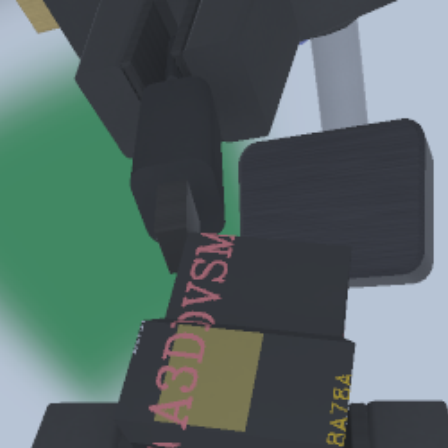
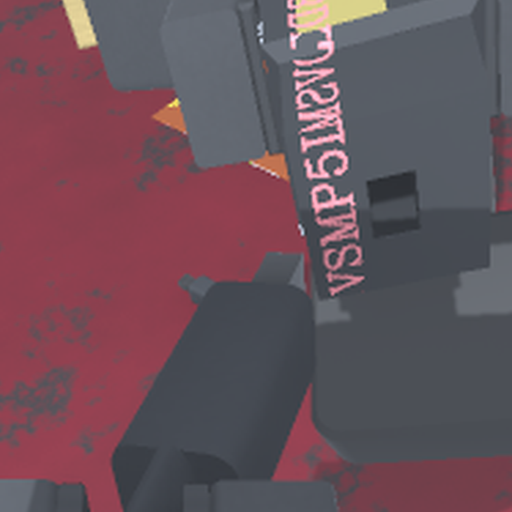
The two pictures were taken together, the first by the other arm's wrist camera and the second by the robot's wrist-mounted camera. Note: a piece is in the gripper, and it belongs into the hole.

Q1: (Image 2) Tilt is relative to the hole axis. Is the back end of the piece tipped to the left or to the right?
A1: left
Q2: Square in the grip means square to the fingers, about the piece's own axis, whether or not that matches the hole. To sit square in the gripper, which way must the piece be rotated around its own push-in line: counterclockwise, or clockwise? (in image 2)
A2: It must be rotated clockwise, by 7 degrees.
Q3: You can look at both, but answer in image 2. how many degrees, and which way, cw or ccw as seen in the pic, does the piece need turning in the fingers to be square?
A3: 7° cw
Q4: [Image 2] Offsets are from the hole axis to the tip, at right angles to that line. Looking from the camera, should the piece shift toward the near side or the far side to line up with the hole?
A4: Near side
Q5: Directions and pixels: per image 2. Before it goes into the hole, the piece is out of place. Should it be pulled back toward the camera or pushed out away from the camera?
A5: Pulled back
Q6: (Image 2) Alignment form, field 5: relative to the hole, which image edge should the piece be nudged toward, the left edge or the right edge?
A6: Right edge
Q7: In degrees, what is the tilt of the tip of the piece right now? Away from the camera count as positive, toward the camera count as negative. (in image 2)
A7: +14°
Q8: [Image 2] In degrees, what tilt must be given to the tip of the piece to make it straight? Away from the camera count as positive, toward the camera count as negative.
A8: -14°
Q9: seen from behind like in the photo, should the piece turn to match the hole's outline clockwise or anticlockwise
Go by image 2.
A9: anticlockwise
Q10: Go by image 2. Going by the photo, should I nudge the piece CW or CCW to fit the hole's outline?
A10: Nudge it 6° CCW.
